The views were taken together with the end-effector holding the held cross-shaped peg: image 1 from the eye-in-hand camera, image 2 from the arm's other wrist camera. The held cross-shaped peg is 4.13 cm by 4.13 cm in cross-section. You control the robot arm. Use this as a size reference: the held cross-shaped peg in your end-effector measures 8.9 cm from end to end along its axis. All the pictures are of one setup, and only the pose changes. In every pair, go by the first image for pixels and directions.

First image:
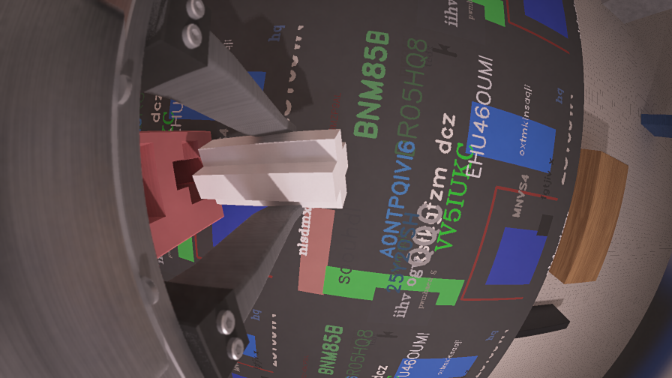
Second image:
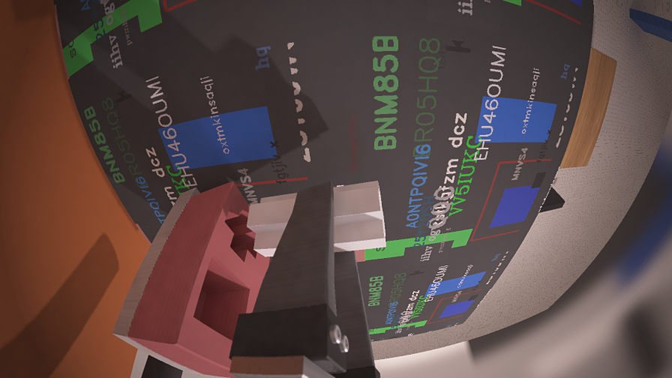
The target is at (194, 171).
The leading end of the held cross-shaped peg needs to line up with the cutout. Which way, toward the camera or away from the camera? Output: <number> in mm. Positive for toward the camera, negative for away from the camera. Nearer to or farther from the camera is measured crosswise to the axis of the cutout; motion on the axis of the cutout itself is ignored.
4.2
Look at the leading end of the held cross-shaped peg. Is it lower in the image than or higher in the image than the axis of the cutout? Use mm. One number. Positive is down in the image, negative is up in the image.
2.9
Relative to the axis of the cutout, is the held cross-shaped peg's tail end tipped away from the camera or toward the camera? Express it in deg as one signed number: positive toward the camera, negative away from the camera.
7
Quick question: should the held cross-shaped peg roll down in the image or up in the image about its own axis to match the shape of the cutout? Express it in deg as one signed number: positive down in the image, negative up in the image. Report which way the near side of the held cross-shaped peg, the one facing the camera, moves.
-19
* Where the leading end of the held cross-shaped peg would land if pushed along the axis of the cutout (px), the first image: (198, 174)
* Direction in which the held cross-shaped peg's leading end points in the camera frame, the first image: [-0.98, -0.01, 0.21]

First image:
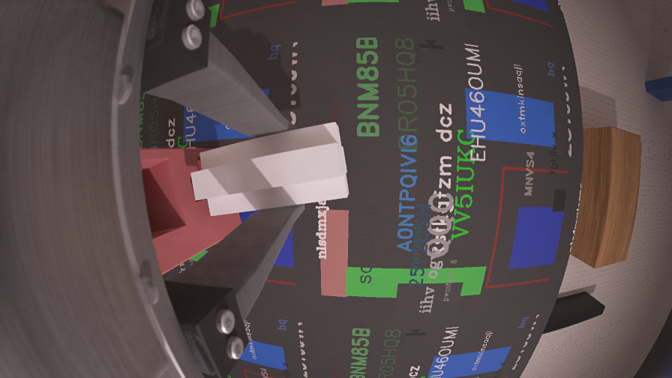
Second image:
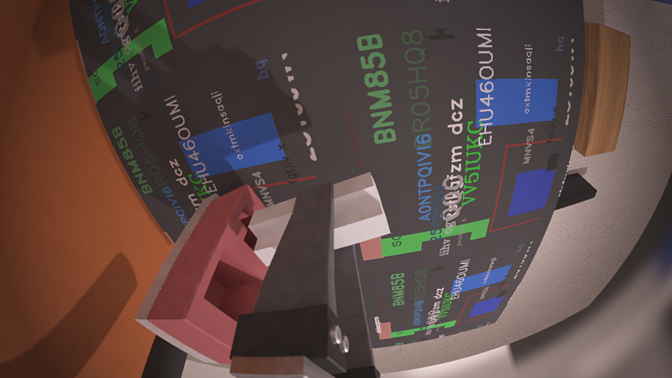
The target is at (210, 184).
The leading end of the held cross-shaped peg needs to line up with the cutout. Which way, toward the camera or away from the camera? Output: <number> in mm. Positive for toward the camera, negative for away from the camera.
-15.6
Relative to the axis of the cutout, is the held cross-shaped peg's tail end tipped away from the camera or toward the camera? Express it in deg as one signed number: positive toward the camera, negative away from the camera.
-2
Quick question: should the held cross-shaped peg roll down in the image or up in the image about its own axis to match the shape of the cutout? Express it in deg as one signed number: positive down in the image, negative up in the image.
0
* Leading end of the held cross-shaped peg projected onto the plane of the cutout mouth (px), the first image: (197, 187)
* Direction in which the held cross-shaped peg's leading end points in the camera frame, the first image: [-0.98, 0.15, 0.13]

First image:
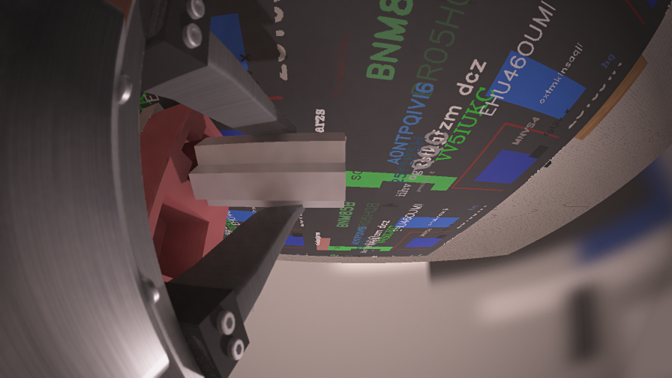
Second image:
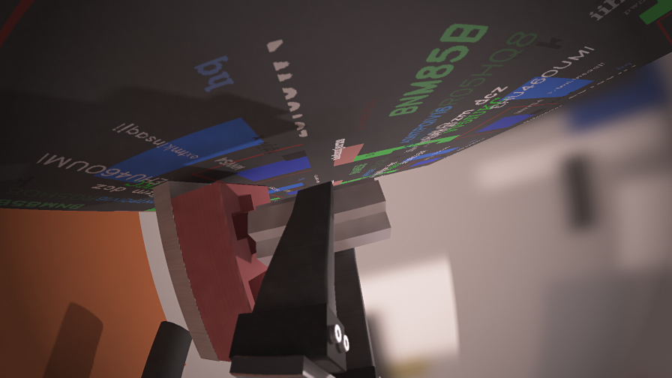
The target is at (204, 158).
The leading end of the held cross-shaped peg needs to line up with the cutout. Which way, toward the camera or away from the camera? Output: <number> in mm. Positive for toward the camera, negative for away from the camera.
-5.4
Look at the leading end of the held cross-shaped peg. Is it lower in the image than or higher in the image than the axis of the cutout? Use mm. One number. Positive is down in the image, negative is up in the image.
9.1
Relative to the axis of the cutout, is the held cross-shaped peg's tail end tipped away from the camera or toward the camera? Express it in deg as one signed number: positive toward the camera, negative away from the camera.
-8
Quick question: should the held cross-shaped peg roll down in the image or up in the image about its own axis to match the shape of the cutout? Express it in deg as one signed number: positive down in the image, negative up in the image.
32
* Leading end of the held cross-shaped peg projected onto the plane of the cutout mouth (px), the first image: (201, 172)
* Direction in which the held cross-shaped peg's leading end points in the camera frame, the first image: [-1.00, 0.00, 0.00]

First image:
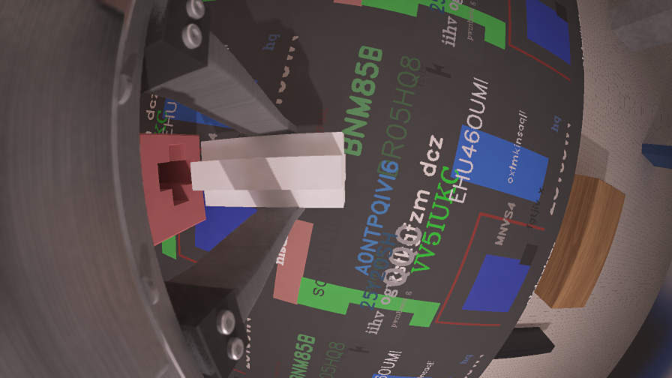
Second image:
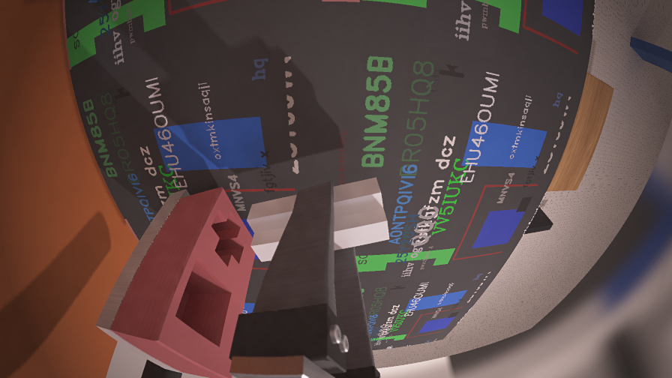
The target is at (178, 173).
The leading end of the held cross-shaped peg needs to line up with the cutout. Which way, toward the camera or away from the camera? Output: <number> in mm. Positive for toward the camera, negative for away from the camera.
-0.4
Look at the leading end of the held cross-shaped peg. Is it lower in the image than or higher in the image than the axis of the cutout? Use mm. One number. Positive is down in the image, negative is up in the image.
0.2
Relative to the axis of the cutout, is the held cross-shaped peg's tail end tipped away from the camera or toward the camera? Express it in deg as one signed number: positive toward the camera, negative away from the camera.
0
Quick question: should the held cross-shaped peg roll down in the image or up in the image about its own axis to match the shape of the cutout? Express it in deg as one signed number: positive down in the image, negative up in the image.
0
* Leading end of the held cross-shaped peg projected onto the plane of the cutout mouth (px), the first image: (178, 174)
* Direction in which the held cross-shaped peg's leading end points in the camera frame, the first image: [-1.00, 0.01, 0.09]

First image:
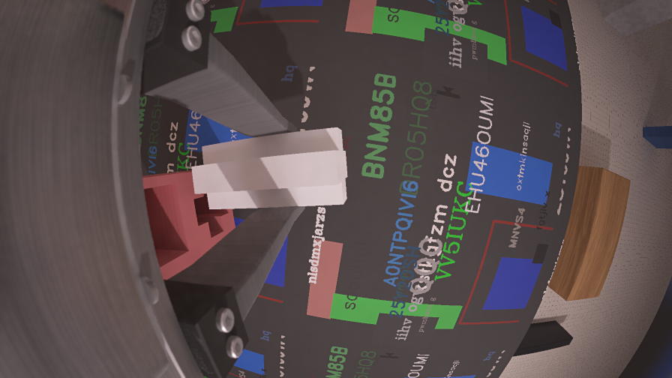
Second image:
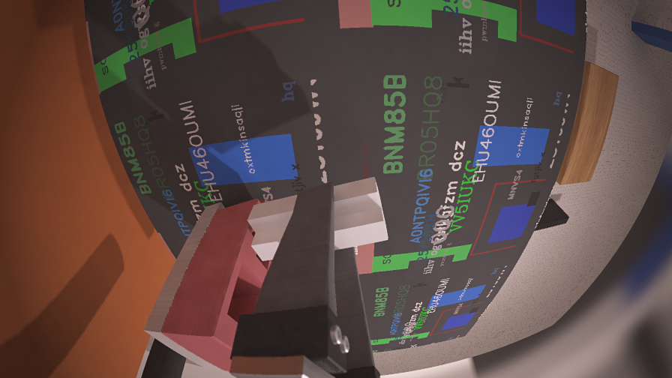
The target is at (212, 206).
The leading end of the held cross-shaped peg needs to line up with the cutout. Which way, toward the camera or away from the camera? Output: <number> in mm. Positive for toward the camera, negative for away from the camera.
-14.2
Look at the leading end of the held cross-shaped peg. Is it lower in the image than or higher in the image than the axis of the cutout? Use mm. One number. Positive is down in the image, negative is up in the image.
-21.3
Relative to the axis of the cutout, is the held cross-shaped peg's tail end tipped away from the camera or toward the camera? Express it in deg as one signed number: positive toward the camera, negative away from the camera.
3
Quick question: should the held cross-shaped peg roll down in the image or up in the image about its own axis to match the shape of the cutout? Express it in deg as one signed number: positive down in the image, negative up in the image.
-1
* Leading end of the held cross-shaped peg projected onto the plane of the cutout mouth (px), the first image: (198, 178)
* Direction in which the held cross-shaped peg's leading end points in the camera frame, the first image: [-0.99, 0.06, 0.16]
